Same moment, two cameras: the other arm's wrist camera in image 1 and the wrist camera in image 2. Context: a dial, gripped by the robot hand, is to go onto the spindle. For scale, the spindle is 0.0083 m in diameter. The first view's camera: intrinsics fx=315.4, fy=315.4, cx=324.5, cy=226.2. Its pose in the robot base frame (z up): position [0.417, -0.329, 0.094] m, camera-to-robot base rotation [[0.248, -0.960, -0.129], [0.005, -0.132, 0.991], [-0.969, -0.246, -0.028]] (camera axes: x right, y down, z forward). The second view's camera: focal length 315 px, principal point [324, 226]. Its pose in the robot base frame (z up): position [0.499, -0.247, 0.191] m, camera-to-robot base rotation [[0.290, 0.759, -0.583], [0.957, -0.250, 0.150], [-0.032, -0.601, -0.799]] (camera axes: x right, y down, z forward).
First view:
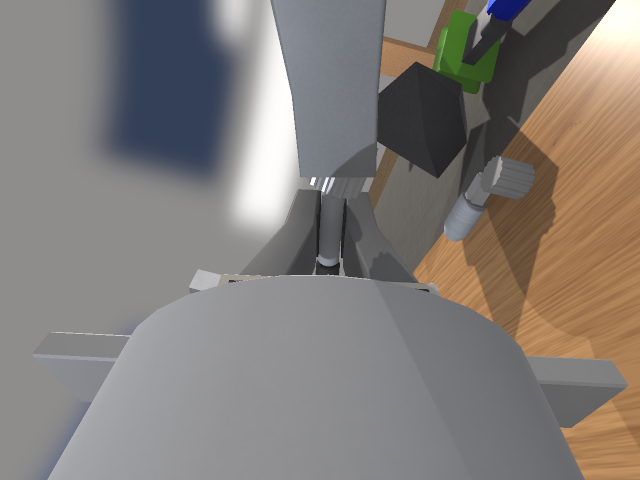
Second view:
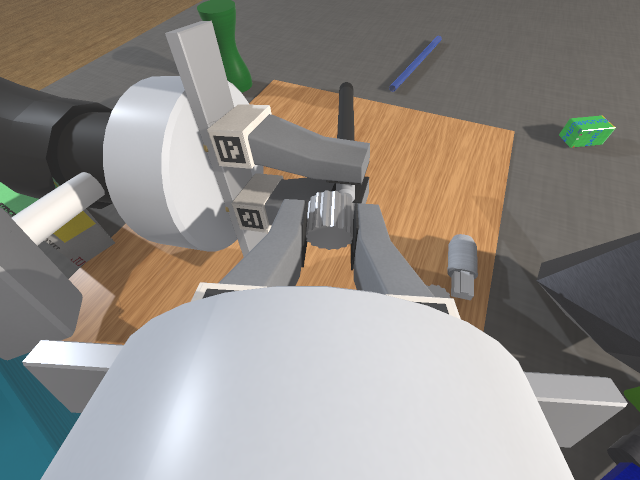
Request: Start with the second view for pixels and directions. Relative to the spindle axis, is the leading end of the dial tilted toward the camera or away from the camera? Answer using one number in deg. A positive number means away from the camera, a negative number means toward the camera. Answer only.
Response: -14.5

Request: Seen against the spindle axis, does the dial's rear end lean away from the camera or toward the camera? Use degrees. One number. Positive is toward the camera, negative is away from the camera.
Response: -14.5

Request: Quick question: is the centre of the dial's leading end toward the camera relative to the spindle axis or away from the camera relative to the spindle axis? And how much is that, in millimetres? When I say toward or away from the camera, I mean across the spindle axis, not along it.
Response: away, 0.1 mm

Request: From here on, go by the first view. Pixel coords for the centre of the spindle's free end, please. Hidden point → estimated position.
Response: [333, 191]

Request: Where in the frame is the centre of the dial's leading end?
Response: [333, 185]

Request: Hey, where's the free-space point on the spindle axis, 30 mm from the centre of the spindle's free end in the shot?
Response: [340, 100]

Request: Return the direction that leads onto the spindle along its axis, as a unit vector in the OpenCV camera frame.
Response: [-0.06, 0.89, 0.45]

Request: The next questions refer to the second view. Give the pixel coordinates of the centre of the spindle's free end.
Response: [345, 198]

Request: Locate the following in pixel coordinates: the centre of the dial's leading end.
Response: [331, 204]

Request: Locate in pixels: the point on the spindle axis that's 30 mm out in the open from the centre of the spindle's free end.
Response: [344, 251]

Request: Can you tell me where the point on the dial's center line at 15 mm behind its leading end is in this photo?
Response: [329, 235]

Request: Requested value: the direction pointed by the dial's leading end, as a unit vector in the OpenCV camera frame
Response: [0.05, -0.84, 0.53]

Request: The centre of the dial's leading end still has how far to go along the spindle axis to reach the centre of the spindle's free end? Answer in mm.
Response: 4.2 mm

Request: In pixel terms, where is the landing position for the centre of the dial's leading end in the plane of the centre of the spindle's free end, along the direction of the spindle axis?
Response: [331, 198]

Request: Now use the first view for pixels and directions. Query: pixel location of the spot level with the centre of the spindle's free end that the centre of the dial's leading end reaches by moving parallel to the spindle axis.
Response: [332, 197]

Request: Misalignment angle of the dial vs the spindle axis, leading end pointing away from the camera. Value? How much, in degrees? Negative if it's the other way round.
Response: 1.1
